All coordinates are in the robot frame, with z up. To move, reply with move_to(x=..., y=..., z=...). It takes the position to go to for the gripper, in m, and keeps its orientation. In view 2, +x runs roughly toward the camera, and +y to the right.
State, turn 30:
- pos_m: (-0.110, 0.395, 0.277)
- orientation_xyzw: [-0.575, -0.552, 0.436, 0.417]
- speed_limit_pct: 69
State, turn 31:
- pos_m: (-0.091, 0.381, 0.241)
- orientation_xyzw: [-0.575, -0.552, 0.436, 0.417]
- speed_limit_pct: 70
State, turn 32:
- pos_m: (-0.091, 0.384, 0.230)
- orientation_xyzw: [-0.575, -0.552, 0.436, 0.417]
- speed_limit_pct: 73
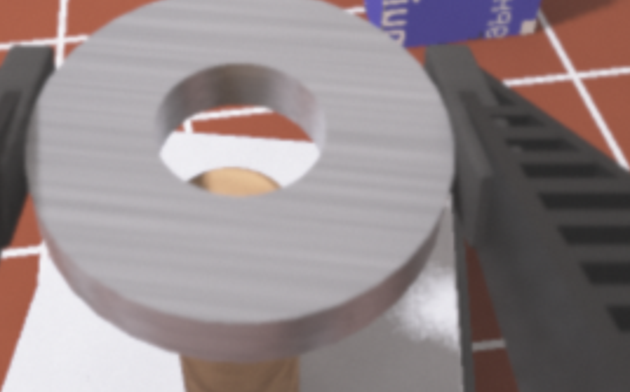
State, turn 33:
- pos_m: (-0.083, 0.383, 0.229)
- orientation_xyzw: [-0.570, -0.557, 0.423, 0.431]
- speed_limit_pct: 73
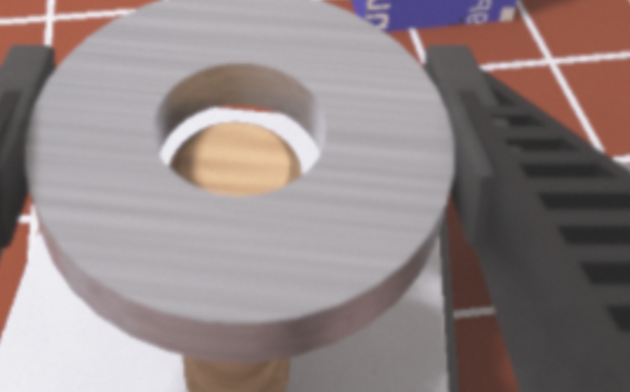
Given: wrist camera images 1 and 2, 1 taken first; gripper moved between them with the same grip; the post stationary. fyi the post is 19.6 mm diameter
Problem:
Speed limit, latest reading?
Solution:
73%
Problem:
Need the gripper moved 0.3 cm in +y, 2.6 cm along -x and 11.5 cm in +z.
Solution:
move_to(x=-0.109, y=0.386, z=0.344)
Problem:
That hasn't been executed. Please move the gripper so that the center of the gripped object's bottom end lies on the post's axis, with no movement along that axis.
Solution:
move_to(x=-0.084, y=0.382, z=0.229)
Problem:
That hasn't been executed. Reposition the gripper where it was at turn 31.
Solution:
move_to(x=-0.091, y=0.381, z=0.241)
